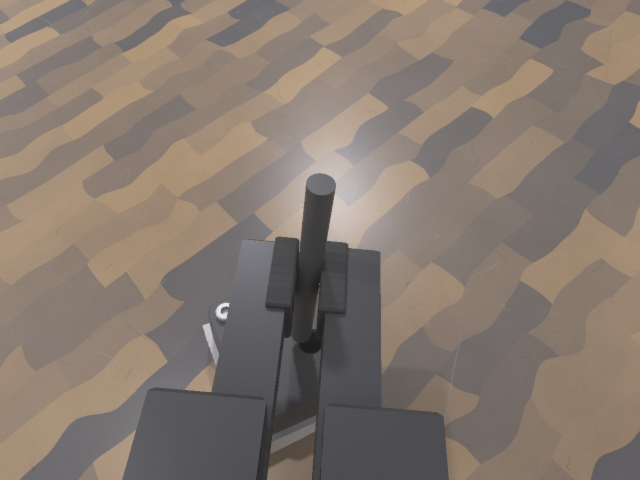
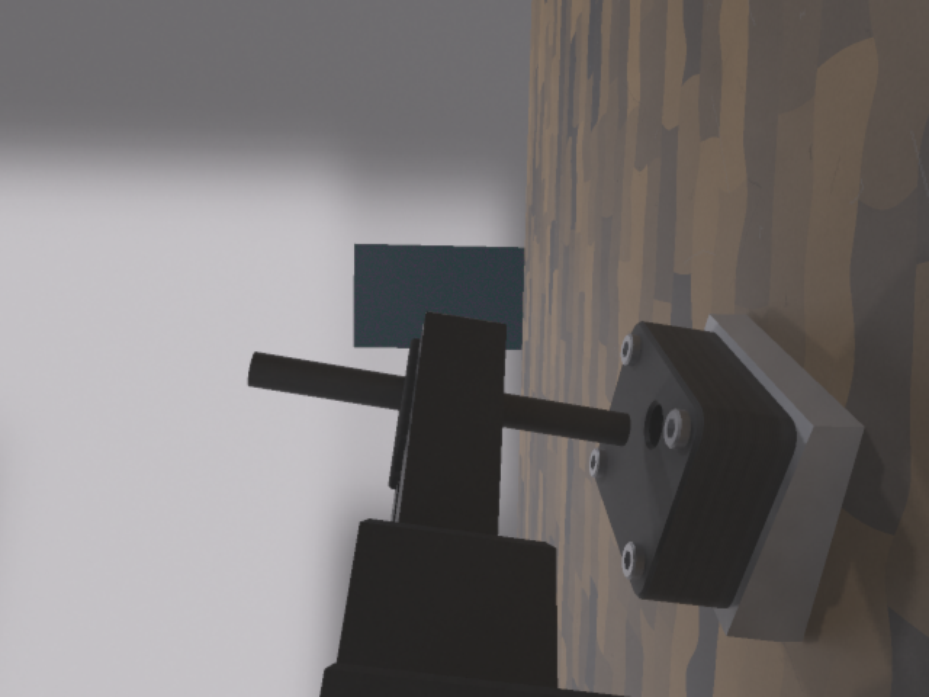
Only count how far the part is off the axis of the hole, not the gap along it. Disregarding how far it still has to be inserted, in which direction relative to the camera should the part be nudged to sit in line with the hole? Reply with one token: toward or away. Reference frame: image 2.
toward
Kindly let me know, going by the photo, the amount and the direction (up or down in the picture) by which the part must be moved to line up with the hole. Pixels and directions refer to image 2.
Up, 1.5 mm
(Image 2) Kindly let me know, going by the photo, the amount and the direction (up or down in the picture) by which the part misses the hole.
Down, 1.5 mm
